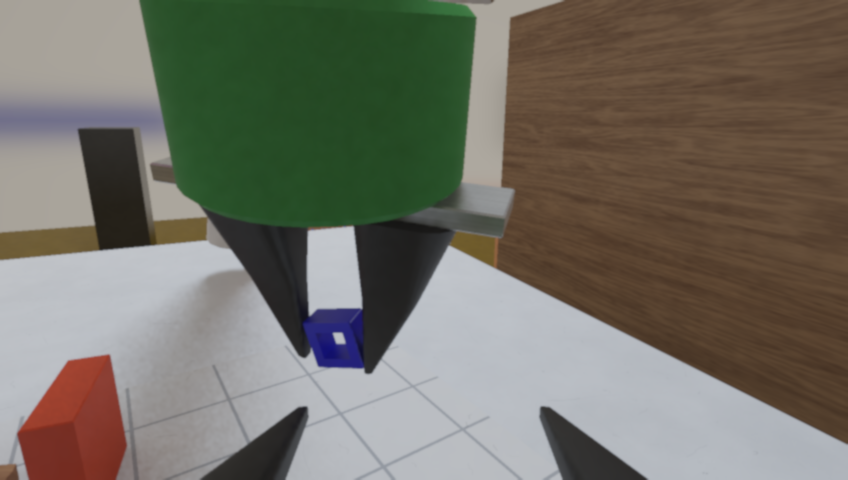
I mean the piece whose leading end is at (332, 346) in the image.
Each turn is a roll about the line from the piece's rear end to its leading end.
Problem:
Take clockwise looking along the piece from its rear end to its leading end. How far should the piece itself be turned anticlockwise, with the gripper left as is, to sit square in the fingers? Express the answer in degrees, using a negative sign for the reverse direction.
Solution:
16
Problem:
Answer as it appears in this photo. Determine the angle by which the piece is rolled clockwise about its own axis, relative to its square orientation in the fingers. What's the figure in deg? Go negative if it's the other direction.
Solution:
-16
